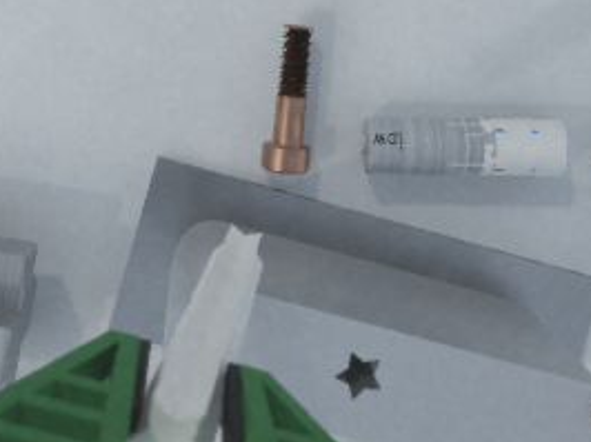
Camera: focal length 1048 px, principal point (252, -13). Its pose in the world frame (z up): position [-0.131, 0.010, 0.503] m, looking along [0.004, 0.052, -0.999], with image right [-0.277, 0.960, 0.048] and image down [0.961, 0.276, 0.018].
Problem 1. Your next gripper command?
Swing the held insert's rear end 7° right and 4° to the far side, pivoting on its tip. Move the held insert 15.6 mm right and 35.7 mm to the far side. Then slide it straight in.

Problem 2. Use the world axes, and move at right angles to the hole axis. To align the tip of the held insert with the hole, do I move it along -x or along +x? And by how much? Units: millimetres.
+x, 21.9 mm

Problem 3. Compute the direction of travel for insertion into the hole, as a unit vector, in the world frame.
[0.00, 0.00, -1.00]

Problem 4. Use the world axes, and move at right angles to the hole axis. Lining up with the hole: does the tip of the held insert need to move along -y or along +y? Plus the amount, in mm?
+y, 32.2 mm

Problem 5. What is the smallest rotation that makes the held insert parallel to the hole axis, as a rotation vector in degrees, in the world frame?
[-7, -1, 0]

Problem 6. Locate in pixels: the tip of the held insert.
(240, 248)

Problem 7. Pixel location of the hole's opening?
(359, 375)

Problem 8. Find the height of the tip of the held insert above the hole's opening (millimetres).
13.1 mm

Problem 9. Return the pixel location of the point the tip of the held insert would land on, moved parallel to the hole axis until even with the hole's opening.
(238, 231)

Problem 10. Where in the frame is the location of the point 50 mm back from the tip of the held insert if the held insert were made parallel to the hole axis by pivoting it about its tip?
(253, 342)
